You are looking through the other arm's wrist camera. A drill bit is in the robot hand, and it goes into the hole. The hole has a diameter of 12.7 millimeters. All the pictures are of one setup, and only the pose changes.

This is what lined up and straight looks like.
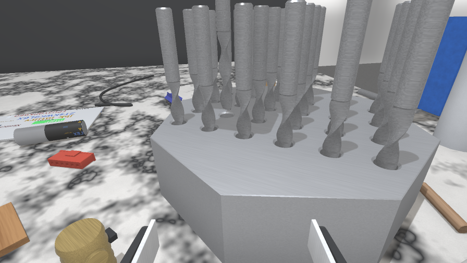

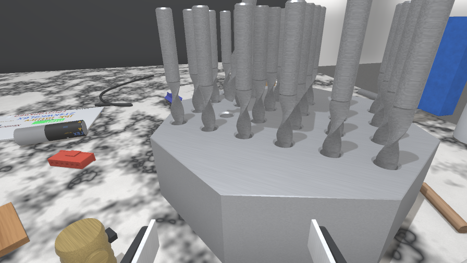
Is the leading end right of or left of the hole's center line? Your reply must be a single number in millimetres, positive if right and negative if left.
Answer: 2.2

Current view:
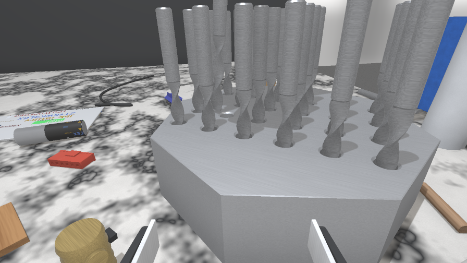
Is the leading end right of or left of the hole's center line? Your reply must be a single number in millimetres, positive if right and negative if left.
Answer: -9.0

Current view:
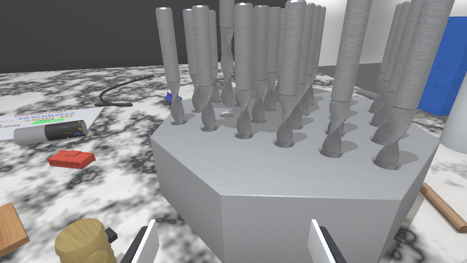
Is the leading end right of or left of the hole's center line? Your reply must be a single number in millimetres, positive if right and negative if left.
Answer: 0.8
